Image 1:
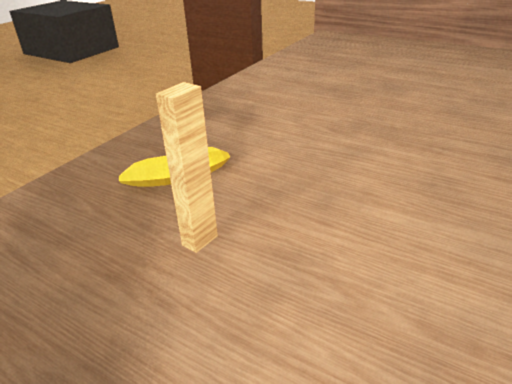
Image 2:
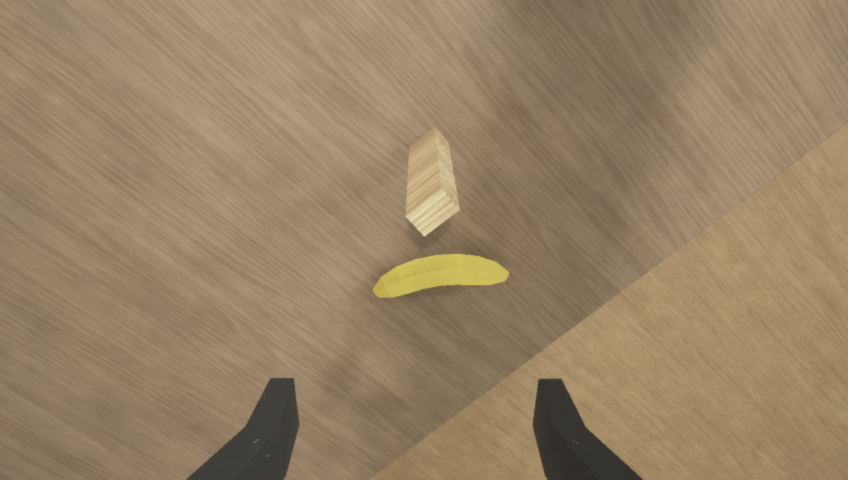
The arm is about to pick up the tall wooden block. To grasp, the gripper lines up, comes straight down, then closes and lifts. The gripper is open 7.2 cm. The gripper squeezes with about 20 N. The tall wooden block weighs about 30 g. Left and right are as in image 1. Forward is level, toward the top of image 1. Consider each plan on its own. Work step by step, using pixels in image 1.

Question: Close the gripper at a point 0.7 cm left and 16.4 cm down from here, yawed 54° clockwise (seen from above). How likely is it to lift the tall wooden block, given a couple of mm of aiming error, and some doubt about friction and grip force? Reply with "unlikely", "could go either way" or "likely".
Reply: Open fingertips: [151, 105] and [221, 131]
Their height above the table: 10.6 cm
Way in: clear.
The fingers overlap it by 2.0 cm from their tips.
Width at the pads: 1.6 cm
Once gripped, the pads press on it head-on.
Weight: about 30 g
Center of mass: [190, 173], 0.2 cm horizontally from the middle of where it's gripped
The pads can hold that.
Answer: likely

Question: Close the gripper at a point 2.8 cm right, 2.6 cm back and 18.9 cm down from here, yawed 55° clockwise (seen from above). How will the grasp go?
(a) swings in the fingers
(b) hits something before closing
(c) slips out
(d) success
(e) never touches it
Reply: Open fingertips: [200, 151] and [279, 186]
Their height above the table: 8.1 cm
Way in: a finger hits the tall wooden block at [174, 91].
Answer: b

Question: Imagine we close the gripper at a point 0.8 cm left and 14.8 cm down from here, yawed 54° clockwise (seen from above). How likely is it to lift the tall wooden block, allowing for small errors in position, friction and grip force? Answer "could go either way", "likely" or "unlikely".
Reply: Open fingertips: [146, 84] and [218, 107]
Their height above the table: 12.2 cm
Way in: clear.
The fingers overlap it by 0.4 cm from their tips.
Width at the pads: 1.6 cm
Once gripped, the pads press on it head-on.
Weight: about 30 g
Center of mass: [190, 173], 0.1 cm horizontally from the middle of where it's gripped
The pads can hold that.
Answer: likely

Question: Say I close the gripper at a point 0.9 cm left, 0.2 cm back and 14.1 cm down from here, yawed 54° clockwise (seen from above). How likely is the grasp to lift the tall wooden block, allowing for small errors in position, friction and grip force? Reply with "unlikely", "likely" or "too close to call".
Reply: Open fingertips: [142, 75] and [214, 98]
Their height above the table: 12.9 cm
Way in: clear.
Between the pads: nothing. They close 0.3 cm short of it.
Answer: unlikely

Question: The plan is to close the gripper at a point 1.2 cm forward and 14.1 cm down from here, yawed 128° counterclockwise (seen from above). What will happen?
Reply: Open fingertips: [158, 68] and [233, 88]
Their height above the table: 12.9 cm
Way in: clear.
Between the pads: nothing. They close 0.3 cm short of it.
Answer: The fingers miss it, and close on air.

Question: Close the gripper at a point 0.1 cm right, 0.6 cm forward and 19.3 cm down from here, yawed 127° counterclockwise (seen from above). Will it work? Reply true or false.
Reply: Open fingertips: [169, 138] and [238, 167]
Their height above the table: 7.7 cm
Way in: clear.
The fingers overlap it by 4.9 cm from their tips.
Width at the pads: 1.5 cm
Once gripped, the pads press on it head-on.
Weight: about 30 g
Center of mass: [190, 173], 0.9 cm horizontally from the middle of where it's gripped
The pads can hold that.
Answer: true
